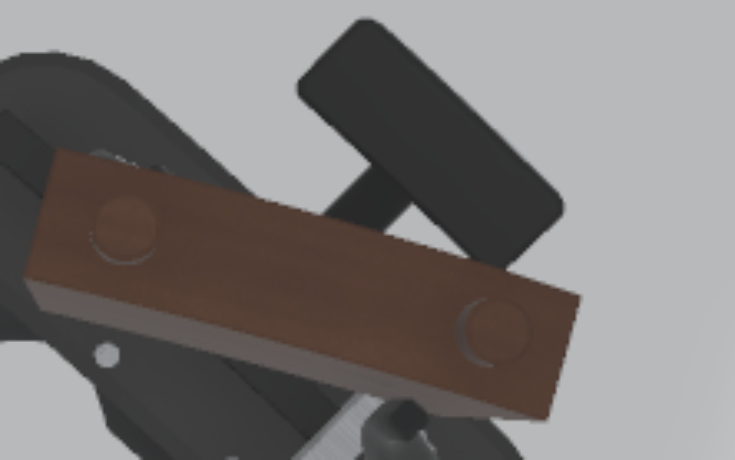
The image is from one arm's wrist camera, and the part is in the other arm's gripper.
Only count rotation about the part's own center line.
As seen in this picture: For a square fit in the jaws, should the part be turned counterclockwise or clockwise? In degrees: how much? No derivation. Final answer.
29° clockwise
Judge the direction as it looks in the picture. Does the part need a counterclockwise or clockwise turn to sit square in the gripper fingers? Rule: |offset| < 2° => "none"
Clockwise
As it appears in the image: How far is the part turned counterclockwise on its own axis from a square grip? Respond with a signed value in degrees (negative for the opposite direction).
29
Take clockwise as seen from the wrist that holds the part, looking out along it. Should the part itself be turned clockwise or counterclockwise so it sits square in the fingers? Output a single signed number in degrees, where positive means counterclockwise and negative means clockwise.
29
